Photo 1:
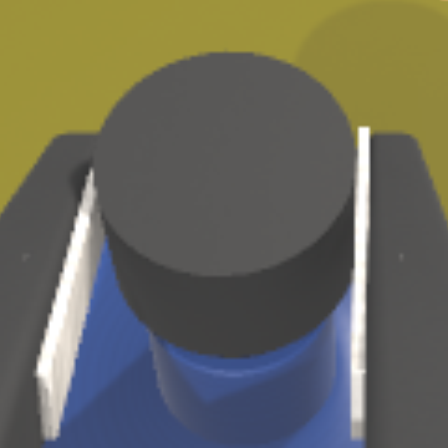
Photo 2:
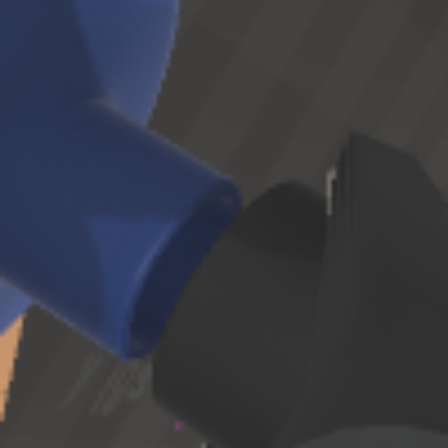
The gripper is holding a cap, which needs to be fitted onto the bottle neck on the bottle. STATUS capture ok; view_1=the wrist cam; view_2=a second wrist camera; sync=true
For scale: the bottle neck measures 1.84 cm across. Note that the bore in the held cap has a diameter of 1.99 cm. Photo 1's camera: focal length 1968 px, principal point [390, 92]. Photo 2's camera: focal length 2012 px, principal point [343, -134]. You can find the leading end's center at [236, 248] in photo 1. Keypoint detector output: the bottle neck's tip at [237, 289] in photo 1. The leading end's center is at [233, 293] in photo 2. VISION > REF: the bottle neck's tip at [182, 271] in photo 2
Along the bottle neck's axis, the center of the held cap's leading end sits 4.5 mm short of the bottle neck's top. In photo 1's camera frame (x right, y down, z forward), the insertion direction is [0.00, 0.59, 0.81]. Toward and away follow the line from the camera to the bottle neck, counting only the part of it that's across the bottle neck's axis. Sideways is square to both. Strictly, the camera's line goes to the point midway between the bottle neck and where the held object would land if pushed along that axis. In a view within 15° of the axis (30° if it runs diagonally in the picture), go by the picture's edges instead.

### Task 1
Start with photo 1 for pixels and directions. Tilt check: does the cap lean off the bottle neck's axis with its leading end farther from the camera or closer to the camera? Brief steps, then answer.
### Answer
Leading end at [236, 248]
10 mm back along its center line: [229, 194]
If it were straight, that would be at [229, 190]
The difference has a component of 4.1 px closer to the camera
At about 9.16 px/mm, that's 4.1 / 9.16 = 0.4 mm
Its rear end leans asin(0.4 / 10) = 2° that way, so its leading end points farther from the camera
Answer: farther

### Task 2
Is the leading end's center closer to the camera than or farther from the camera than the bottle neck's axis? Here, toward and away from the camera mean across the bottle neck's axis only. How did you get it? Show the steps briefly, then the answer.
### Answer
Photo 1: leading end at [236, 248], bottle neck at [237, 289]
Photo 2: leading end at [233, 293], bottle neck at [182, 271]
Let g be the gap along the axis, d the offset away from photo 1's camera, and s the offset to the right in photo 1
s ≈ 0.3 mm
In photo 1 it looks 3.9 mm out along the axis: 0.51 g + 0.86 d = 3.9
In photo 2 it looks 4.8 mm out along the axis: 0.95 g + 0.28 d + 0.17 s = 4.8
Solving: g = 4.4 mm, d = 1.9 mm
Answer: farther
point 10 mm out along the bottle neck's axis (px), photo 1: [231, 234]
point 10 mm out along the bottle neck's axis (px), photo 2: [274, 330]
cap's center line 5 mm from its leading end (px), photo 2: [278, 323]
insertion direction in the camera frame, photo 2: [-0.83, -0.44, 0.35]
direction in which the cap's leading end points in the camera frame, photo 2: [-0.81, -0.44, 0.39]
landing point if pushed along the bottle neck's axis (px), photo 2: [192, 268]
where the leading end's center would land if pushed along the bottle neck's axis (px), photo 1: [239, 272]

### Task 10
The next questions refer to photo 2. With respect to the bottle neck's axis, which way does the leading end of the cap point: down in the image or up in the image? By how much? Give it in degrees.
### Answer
1 degree up
